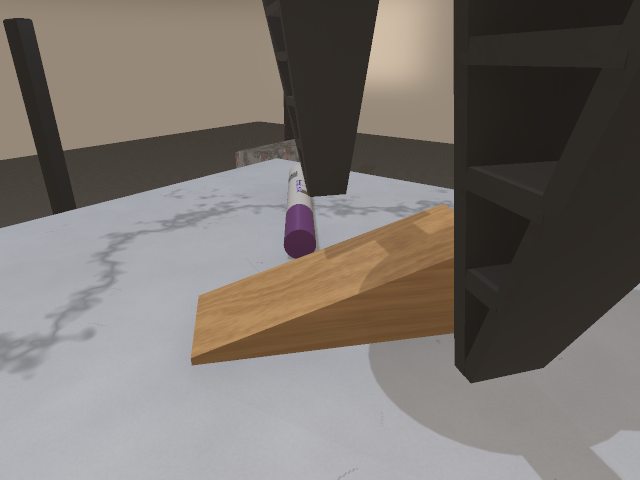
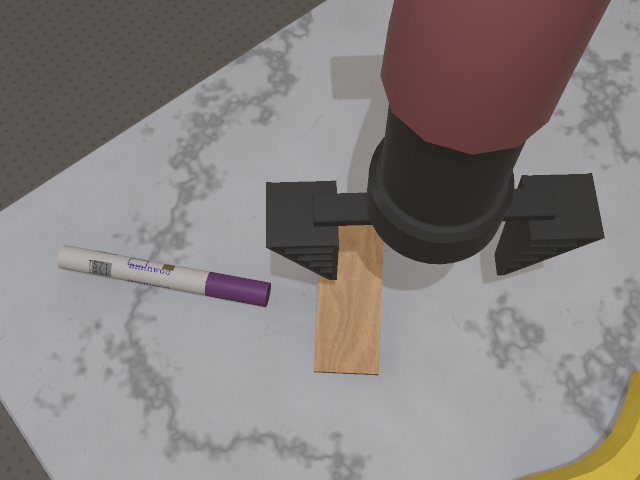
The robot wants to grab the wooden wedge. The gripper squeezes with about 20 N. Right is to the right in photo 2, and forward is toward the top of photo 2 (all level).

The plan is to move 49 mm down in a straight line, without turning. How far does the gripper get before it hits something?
About 25 mm
